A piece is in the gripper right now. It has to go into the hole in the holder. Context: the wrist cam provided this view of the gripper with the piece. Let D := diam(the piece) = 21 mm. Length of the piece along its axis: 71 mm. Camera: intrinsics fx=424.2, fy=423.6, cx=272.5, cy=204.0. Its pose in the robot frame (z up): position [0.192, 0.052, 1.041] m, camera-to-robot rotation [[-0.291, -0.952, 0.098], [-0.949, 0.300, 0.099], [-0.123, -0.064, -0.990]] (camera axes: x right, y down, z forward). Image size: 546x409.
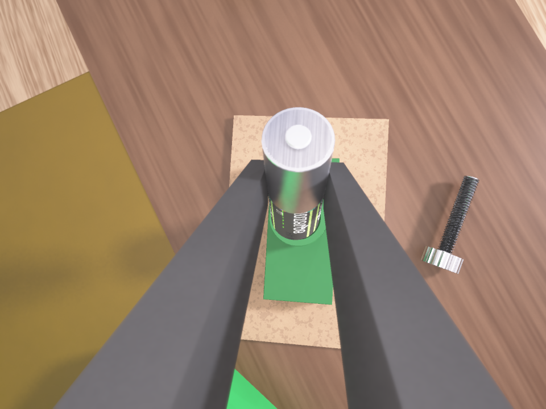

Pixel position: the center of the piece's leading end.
x=295, y=217
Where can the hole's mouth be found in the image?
x=297, y=216
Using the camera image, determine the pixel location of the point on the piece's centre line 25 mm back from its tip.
x=295, y=196
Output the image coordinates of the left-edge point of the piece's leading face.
x=271, y=216
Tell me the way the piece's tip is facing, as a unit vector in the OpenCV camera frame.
[0.04, 0.35, 0.94]
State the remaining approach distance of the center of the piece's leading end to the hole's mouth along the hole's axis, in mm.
Can't tell exactly from nearly end-on: roughly 21 to 44 mm. A side view would settle it.
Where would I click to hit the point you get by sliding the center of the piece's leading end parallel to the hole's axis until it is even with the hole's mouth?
x=299, y=219
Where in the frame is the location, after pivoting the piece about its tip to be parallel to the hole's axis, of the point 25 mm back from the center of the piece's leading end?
x=290, y=214
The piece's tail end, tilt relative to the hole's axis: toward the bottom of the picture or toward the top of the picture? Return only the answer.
Up
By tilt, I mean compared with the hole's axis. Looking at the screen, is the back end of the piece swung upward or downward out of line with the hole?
upward
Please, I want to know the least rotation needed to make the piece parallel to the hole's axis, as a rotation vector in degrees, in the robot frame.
[-9, -15, 0]
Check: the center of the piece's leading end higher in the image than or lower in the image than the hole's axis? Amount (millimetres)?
1.1 mm lower
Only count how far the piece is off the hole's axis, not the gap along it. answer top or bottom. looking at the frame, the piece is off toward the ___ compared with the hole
bottom
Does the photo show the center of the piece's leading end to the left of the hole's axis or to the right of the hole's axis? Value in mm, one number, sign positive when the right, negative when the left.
0.6
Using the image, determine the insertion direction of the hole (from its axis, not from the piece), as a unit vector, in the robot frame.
[0.00, 0.00, -1.00]
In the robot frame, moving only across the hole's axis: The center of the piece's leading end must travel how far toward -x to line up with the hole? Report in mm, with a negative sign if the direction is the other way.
-1.2
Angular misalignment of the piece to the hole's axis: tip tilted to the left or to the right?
Left
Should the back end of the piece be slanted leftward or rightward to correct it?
It should be slanted leftward.
